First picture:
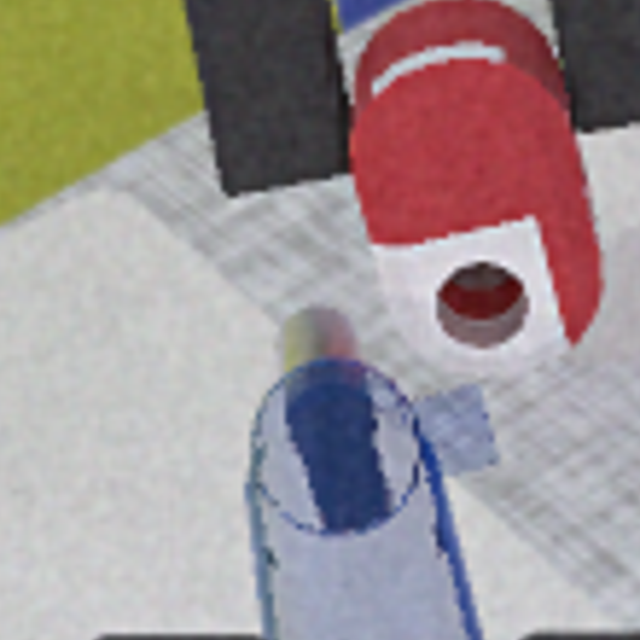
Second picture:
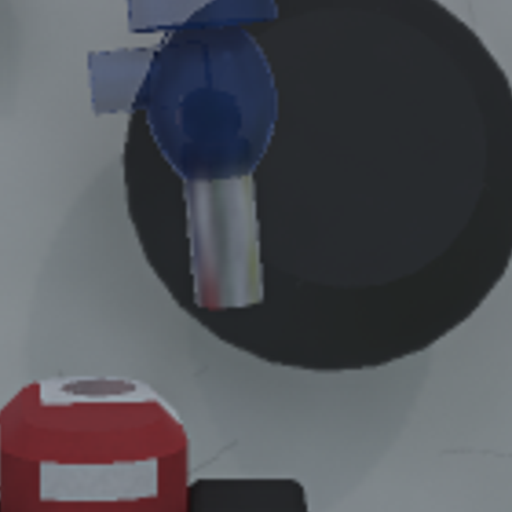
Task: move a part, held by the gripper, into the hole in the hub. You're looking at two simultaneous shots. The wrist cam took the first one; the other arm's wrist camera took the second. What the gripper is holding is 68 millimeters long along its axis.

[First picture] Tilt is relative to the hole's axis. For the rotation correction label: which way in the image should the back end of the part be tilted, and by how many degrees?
Left, 5°
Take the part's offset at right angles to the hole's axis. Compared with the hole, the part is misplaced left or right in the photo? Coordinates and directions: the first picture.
Left
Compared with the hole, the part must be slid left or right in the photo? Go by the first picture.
Right
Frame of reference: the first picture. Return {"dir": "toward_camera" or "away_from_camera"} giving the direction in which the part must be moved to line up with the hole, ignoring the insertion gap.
{"dir": "away_from_camera"}
